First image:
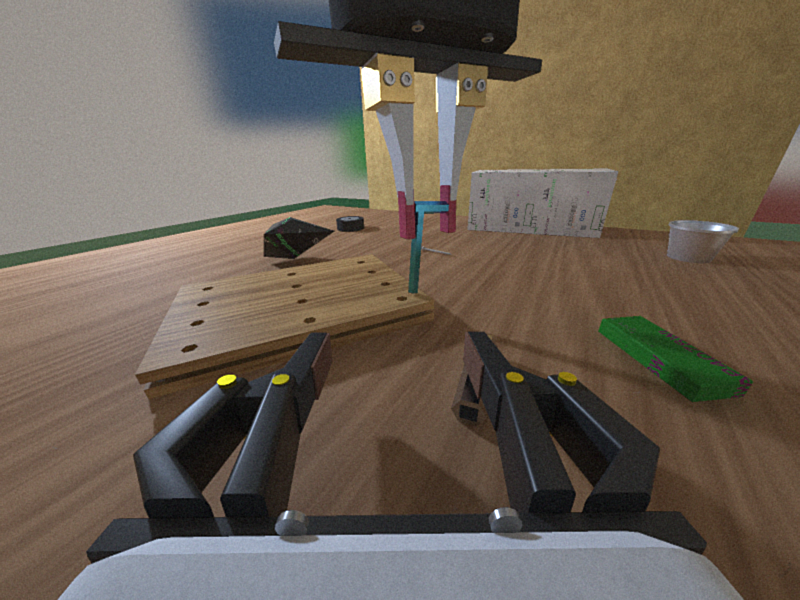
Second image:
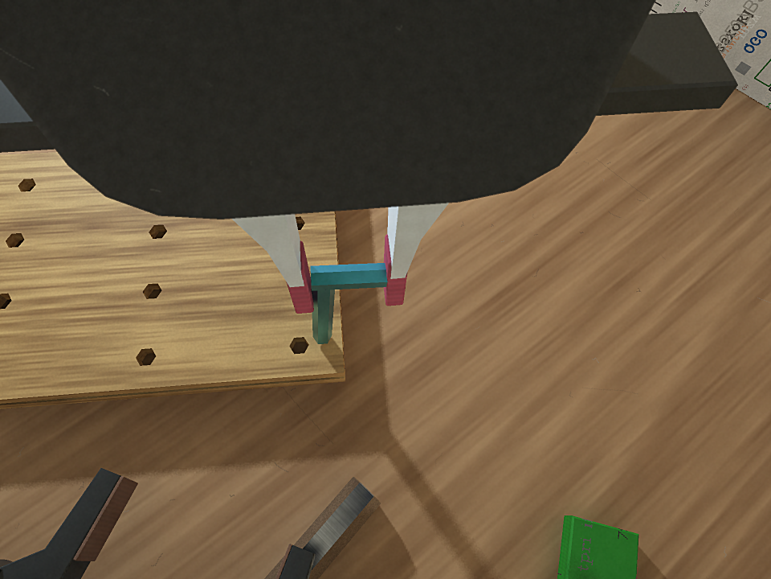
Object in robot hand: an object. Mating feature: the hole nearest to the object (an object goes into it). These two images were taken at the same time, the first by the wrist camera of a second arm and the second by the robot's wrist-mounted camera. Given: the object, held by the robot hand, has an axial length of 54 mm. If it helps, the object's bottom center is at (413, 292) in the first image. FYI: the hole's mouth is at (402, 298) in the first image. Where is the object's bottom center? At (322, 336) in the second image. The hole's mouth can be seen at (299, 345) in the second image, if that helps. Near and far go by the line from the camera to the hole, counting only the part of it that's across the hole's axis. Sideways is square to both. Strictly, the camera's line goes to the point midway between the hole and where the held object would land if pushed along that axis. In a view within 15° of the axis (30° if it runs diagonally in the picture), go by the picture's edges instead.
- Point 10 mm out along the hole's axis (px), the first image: (401, 283)
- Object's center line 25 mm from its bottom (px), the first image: (415, 252)
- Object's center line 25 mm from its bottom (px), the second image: (322, 311)
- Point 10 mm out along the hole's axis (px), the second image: (295, 336)
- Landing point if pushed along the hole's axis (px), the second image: (322, 337)
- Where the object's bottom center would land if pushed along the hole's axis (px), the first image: (413, 294)

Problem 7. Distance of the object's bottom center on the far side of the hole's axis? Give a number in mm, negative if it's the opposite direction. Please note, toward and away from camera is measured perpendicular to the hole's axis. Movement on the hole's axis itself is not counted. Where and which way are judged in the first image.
6

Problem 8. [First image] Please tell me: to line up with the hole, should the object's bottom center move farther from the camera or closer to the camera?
Closer

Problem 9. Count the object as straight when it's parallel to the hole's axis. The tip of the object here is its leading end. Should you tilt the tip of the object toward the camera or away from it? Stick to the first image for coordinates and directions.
away

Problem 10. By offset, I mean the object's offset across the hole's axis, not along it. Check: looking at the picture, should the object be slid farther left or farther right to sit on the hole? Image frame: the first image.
Farther left

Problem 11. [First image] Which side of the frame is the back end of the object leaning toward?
Right

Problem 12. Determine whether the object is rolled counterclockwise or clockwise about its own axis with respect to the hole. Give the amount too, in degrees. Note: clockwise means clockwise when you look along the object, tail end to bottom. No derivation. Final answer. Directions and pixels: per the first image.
1 degree counterclockwise
